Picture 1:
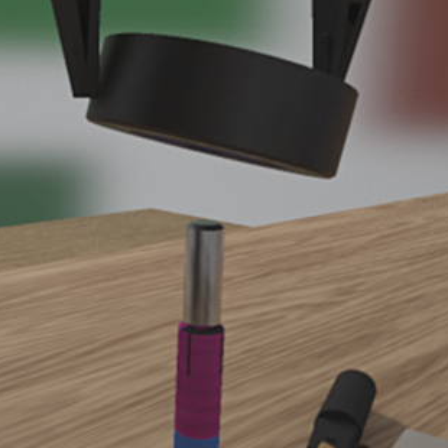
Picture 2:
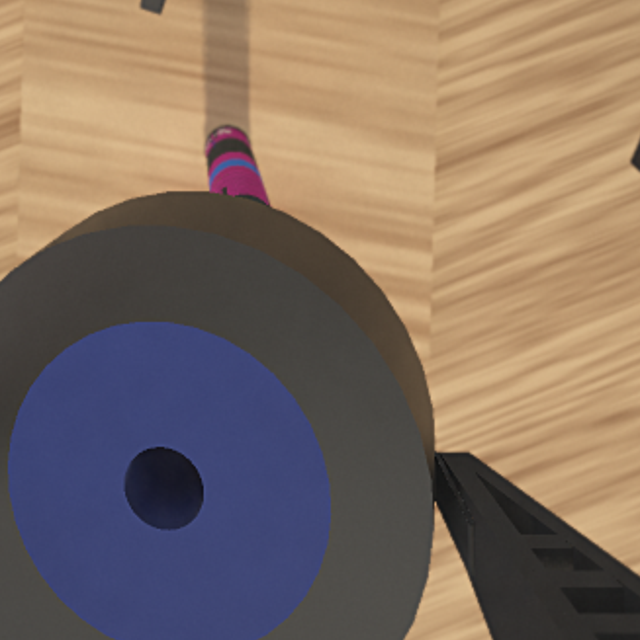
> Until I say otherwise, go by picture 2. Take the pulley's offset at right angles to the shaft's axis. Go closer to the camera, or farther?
Closer.
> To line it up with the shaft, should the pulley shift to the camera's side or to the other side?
the camera's side
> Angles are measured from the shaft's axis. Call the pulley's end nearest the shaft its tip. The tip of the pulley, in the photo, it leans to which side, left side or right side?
right
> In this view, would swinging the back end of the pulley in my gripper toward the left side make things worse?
Yes
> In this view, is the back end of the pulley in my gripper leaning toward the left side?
Yes
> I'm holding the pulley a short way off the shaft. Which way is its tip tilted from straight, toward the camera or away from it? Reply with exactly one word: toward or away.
away
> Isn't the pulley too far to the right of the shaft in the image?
No
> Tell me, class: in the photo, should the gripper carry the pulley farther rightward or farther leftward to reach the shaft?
It should carry it farther rightward.
